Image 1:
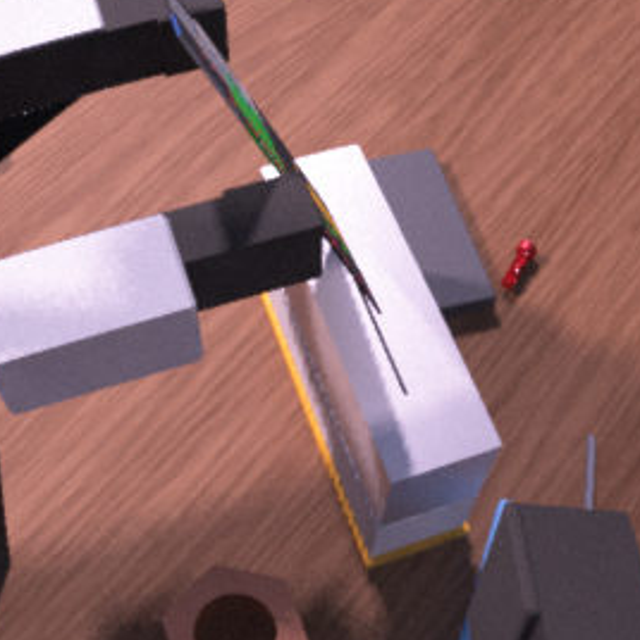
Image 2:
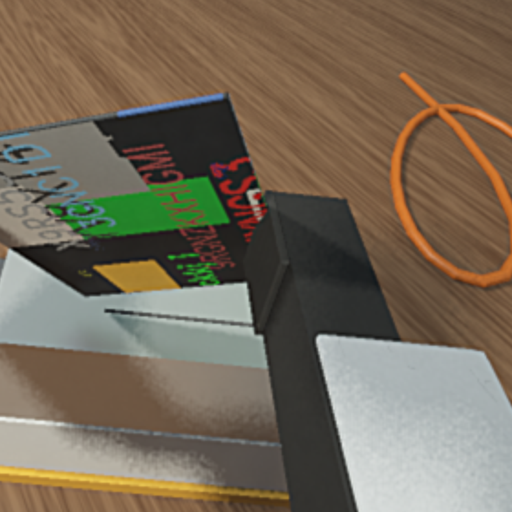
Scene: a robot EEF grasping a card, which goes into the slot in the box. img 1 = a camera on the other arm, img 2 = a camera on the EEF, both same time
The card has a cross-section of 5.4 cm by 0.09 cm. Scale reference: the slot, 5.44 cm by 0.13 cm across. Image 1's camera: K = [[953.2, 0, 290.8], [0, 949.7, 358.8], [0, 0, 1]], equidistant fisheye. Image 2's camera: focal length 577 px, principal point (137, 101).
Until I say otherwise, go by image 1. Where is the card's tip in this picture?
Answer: (351, 256)
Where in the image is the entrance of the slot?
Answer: (369, 310)
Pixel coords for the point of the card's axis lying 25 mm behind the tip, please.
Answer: (304, 189)
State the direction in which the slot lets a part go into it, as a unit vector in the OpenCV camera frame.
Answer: [0.00, 0.47, 0.88]
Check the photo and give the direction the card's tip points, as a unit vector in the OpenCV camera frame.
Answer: [0.50, 0.60, 0.63]
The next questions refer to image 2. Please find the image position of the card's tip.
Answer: (182, 286)
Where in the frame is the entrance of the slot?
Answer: (201, 320)
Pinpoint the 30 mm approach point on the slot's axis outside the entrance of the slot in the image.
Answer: (221, 245)
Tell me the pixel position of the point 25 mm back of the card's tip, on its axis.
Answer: (156, 258)
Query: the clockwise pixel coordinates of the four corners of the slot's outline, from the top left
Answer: (108, 308), (293, 327), (294, 331), (108, 312)
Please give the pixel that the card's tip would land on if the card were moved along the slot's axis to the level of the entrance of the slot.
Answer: (173, 327)
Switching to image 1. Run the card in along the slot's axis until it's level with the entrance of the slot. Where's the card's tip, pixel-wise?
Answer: (347, 290)
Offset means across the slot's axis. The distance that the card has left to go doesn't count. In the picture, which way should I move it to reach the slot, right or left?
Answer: right
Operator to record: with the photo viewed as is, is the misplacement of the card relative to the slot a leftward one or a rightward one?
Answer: Leftward
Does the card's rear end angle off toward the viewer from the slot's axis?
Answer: no
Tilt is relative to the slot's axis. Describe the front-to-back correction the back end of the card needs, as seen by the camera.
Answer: Leaning toward the camera
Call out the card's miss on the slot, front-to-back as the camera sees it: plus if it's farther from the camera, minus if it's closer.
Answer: +5.7 mm
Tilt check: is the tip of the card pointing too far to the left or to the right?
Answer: right
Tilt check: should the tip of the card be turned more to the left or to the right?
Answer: left
